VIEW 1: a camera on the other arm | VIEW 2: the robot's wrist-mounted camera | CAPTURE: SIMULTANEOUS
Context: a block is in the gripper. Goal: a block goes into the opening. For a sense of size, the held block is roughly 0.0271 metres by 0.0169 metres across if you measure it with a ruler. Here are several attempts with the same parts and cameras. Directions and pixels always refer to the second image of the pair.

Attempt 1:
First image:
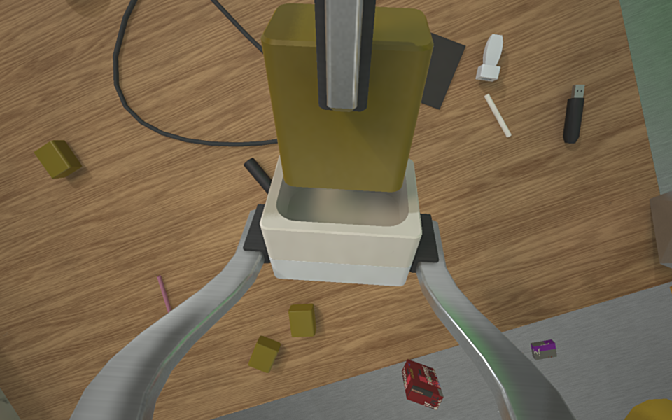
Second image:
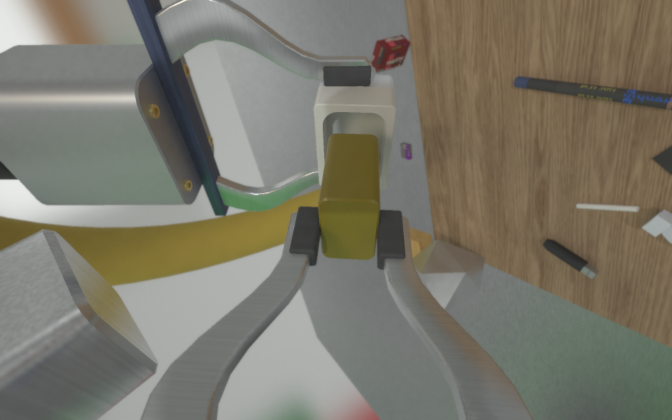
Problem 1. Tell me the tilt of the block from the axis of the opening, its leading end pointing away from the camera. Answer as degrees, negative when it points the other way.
0
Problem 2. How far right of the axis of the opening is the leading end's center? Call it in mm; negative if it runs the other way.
0.0
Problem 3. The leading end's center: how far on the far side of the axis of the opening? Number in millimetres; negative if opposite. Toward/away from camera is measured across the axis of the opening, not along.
0.0
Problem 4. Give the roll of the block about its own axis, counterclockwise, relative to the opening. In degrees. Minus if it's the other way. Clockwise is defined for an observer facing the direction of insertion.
0
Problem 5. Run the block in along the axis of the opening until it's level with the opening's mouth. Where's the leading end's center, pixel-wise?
x=353, y=151

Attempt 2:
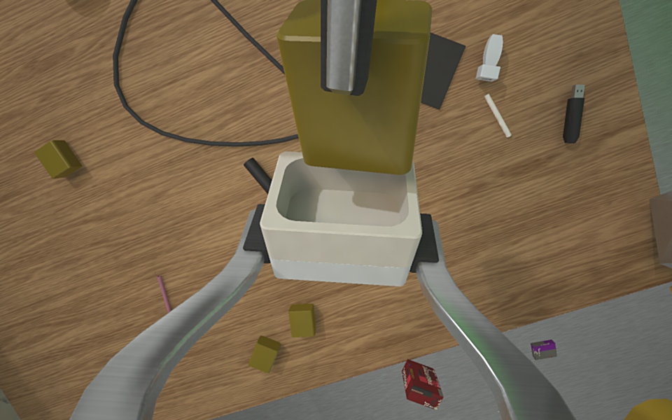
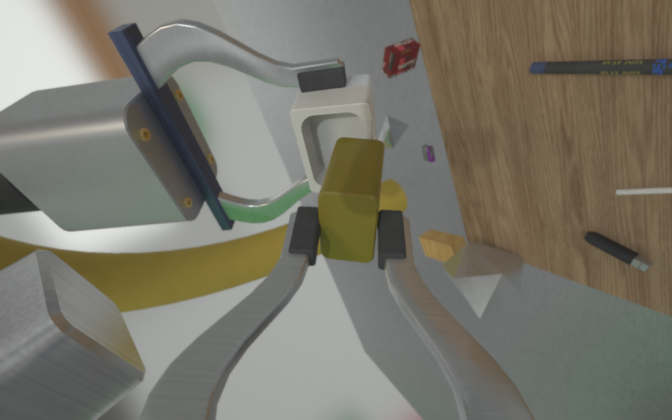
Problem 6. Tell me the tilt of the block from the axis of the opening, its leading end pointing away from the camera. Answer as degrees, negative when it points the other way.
4
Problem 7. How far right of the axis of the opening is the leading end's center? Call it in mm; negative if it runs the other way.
8.8
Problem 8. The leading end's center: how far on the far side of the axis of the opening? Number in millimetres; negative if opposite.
1.6
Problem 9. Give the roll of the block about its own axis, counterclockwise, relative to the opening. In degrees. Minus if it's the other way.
-8
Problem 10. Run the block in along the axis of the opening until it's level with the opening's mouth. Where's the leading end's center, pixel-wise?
x=359, y=160

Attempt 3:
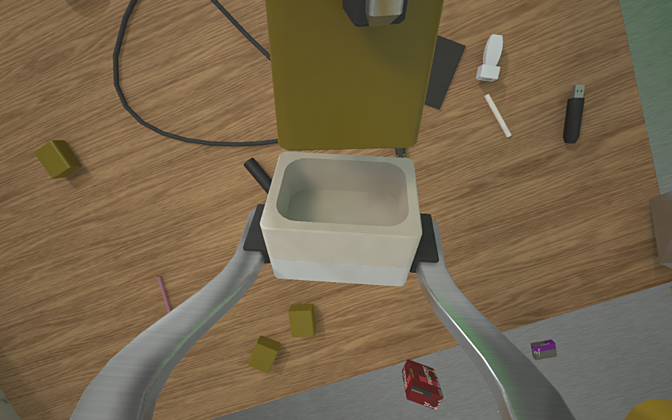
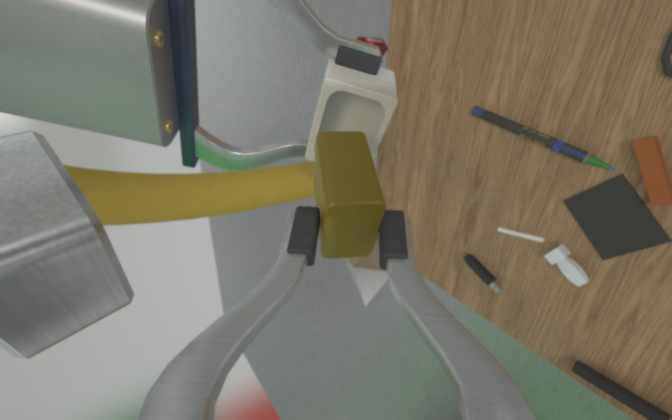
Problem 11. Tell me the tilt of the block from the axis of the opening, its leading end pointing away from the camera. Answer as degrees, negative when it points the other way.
-3
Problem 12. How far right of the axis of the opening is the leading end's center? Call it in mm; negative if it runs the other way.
-2.5
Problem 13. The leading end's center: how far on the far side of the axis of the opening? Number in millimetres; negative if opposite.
-0.4
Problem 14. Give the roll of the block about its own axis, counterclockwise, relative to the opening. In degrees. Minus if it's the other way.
10
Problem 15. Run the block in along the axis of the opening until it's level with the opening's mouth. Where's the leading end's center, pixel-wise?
x=341, y=130

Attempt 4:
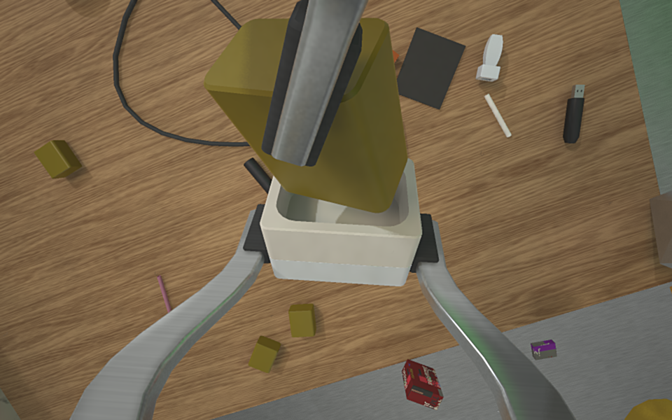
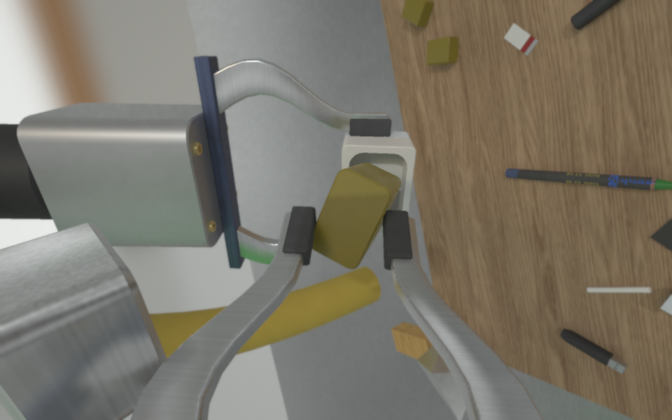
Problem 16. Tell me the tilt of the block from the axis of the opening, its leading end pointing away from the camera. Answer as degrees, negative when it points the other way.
17
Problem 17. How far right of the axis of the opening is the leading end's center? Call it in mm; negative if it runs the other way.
-3.3
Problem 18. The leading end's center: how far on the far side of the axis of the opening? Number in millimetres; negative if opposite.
-0.4
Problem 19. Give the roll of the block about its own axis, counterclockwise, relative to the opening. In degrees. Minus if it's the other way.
-20
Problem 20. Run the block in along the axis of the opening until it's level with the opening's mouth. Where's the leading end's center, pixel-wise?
x=367, y=192
